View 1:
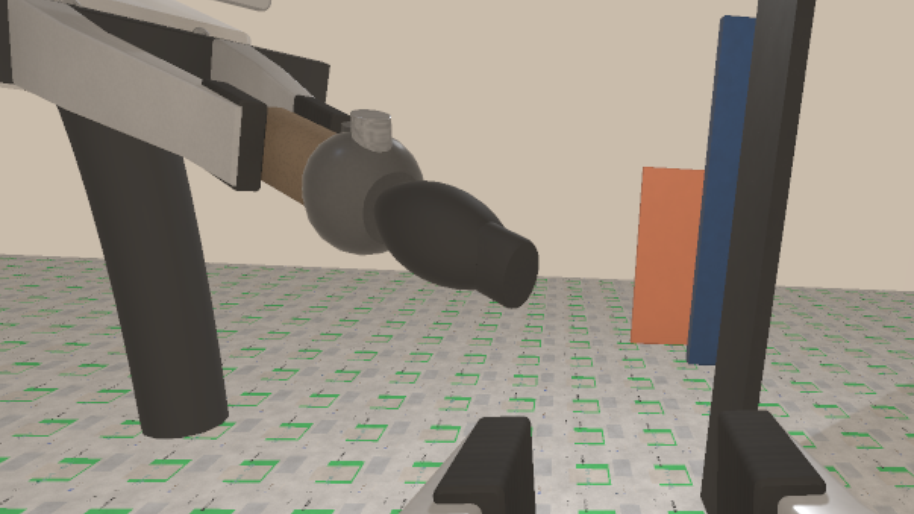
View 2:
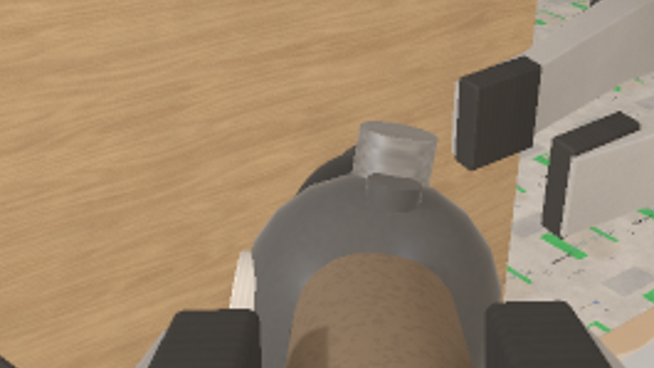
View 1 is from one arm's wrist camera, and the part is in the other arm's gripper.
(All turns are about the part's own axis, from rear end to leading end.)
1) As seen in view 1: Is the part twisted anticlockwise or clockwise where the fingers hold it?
anticlockwise

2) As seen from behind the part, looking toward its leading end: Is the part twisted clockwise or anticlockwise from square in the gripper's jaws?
clockwise

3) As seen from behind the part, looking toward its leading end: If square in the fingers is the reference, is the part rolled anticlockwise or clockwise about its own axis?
clockwise

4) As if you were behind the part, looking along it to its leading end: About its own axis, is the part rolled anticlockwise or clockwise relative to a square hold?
clockwise
